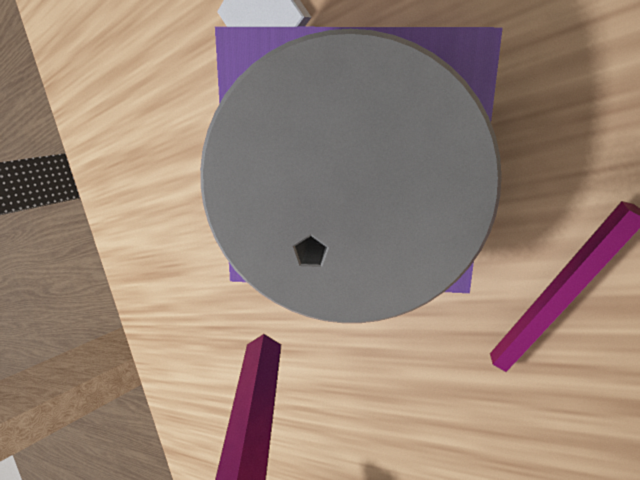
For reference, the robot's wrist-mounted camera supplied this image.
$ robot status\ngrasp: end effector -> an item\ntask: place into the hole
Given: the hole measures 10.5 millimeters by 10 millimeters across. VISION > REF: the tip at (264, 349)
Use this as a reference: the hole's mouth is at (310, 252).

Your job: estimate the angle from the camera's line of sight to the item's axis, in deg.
33.1
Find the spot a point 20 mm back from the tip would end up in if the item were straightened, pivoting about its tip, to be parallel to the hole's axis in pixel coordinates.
(246, 396)
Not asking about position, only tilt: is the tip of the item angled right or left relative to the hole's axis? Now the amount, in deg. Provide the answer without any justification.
6.0° left
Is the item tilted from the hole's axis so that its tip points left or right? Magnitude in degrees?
6.0° left
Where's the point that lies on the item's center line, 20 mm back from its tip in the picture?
(256, 397)
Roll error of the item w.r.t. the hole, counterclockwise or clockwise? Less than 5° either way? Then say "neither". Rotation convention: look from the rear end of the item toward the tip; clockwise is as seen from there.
neither
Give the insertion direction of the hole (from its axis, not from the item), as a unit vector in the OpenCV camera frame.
[0.10, -0.34, 0.94]
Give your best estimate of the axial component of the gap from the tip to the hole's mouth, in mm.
35.8
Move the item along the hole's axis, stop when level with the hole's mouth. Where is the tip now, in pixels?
(286, 290)
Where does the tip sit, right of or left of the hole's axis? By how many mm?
3.4 mm left
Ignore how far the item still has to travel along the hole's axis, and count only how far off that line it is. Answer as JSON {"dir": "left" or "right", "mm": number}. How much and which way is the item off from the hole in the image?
{"dir": "left", "mm": 3.4}
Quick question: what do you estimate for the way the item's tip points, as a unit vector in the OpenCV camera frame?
[-0.01, -0.35, 0.94]
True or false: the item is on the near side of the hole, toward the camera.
False
